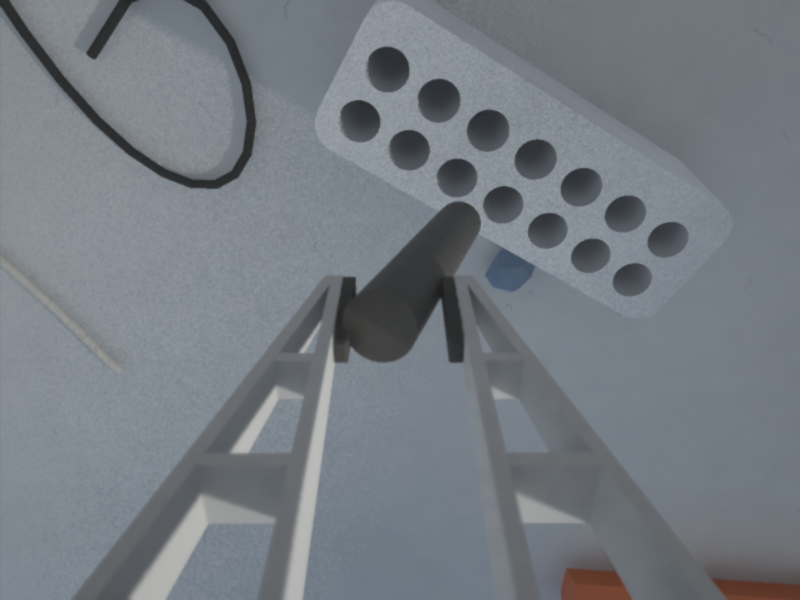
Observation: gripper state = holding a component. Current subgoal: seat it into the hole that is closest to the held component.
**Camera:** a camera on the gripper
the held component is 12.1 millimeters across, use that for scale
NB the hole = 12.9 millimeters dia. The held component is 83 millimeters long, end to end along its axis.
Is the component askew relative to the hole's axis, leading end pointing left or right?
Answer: Right
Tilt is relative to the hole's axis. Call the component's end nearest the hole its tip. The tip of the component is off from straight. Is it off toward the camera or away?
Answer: away
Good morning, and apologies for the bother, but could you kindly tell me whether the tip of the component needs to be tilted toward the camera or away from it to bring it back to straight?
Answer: Toward
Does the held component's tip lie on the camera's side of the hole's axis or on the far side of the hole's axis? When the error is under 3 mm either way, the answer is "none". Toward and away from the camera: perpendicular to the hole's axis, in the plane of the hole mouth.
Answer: none
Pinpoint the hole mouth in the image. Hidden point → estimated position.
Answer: (456, 178)
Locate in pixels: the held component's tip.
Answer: (458, 223)
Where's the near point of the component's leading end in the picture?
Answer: (458, 201)
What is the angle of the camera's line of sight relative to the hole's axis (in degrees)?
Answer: 20°
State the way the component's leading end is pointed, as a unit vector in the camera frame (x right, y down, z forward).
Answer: [0.23, -0.30, 0.92]
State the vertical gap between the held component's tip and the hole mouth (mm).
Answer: 31.4 mm
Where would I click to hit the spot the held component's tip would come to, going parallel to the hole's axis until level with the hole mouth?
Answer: (456, 182)
